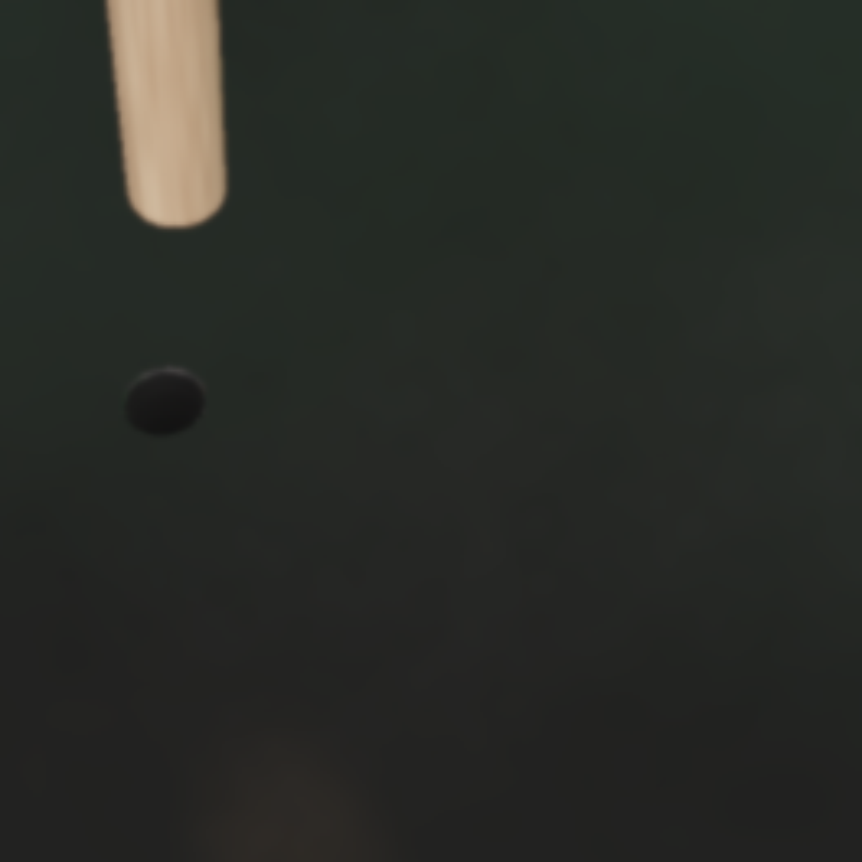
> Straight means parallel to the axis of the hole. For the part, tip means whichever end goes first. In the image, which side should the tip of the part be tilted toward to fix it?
Right

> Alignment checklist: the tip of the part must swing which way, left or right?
right

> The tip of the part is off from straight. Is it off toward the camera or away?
away

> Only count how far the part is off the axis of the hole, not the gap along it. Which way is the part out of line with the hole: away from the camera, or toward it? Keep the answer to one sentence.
It is out of line toward the camera.

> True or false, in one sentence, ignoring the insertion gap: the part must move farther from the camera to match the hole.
True, it must move farther from the camera.

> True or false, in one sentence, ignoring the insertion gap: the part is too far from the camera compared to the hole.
False, it is not too far from the camera.

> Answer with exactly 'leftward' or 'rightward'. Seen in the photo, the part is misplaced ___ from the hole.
rightward

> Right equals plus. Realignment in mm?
-2.9 mm

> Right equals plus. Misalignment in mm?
2.9 mm
